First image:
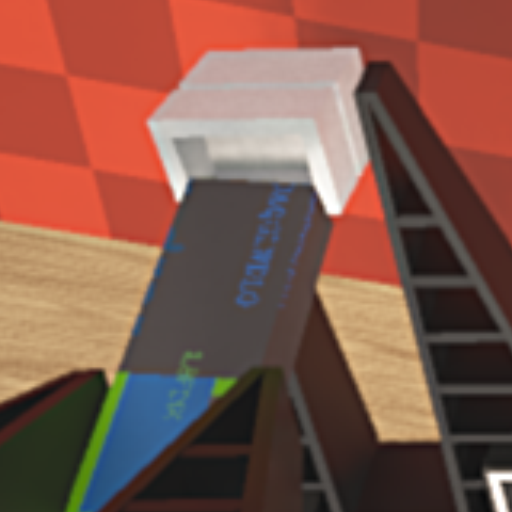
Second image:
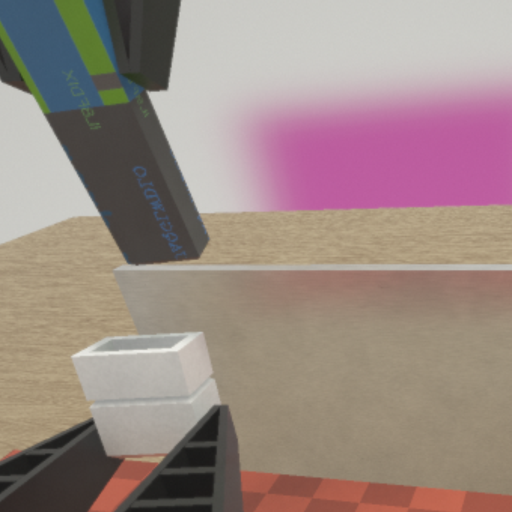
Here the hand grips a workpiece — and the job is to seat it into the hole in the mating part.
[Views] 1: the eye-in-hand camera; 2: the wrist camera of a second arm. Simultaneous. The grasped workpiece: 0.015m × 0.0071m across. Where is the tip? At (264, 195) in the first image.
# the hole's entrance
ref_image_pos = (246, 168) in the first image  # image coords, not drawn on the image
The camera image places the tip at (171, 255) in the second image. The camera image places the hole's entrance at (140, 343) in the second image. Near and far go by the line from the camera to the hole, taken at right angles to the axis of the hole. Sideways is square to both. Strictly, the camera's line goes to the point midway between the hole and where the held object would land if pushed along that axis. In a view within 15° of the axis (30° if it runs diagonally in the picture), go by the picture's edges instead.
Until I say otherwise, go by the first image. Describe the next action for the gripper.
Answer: Tilt the workpiece's rear end 11° to the left and 17° toward the viewer, pivoting on its tip. Turn it 2° anticlockwise, as seen from its rear end. Move the workpiece 3.4 mm to the left and 9.7 mm away from the viewer. Then guide it straight in.
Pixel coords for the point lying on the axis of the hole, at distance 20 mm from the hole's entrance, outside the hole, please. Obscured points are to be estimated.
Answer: (192, 247)
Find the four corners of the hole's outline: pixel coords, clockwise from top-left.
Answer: (170, 137), (300, 134), (319, 198), (194, 200)
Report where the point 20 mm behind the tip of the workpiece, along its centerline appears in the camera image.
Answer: (219, 333)
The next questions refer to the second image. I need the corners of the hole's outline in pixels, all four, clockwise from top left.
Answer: (88, 352), (111, 339), (189, 335), (171, 348)
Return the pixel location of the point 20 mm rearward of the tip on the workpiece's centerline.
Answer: (120, 151)
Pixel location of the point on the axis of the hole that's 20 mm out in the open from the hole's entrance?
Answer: (109, 242)
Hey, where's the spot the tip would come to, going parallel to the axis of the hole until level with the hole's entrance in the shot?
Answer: (191, 334)
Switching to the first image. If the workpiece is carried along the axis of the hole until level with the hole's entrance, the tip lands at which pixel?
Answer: (304, 133)
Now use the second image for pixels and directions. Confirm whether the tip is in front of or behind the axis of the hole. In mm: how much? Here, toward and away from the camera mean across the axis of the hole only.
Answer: 0.2 mm behind
